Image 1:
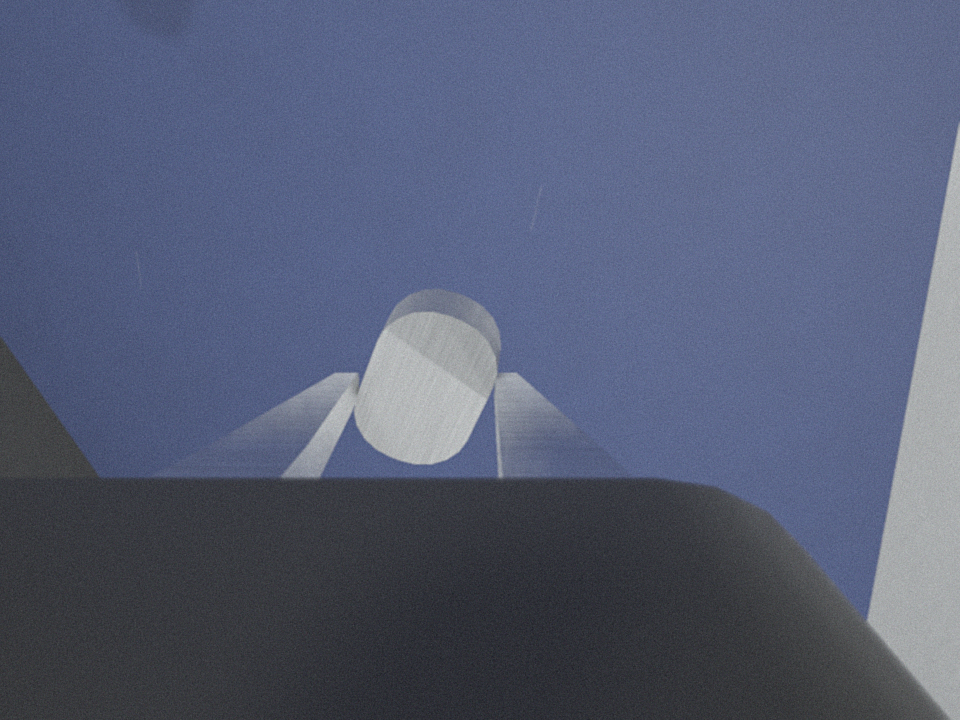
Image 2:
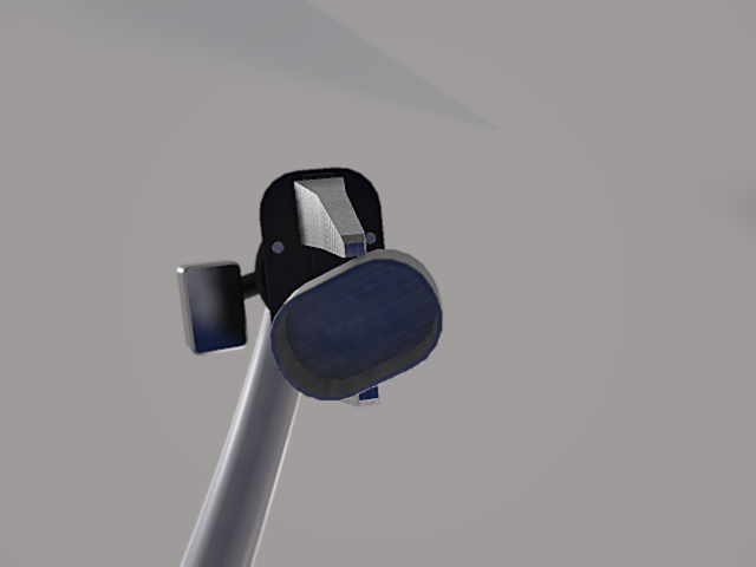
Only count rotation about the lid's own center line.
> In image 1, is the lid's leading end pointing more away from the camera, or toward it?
away

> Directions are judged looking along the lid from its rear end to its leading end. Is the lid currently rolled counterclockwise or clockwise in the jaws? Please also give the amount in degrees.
clockwise, 22 degrees

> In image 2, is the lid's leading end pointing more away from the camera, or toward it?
toward
